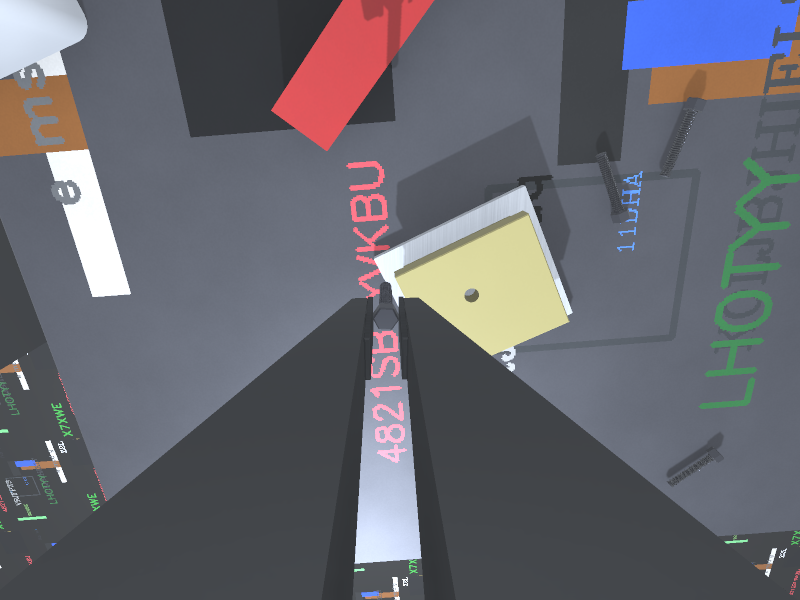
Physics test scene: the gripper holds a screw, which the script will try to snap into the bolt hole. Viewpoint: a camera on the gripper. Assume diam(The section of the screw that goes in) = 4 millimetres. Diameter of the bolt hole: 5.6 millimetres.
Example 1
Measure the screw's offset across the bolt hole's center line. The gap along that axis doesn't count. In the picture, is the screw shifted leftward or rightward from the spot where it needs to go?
It's shifted leftward.
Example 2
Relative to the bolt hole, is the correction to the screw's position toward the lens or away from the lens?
Away from the lens
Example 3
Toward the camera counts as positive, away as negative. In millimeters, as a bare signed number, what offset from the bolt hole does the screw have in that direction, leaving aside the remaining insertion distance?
20.1
